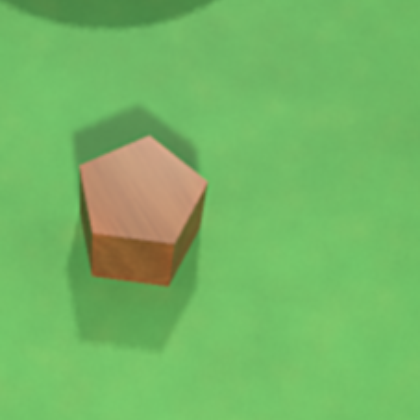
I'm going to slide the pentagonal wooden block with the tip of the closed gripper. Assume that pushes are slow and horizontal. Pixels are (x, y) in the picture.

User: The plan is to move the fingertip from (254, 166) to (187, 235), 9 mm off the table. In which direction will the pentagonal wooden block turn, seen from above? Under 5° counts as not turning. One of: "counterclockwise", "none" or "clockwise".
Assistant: clockwise
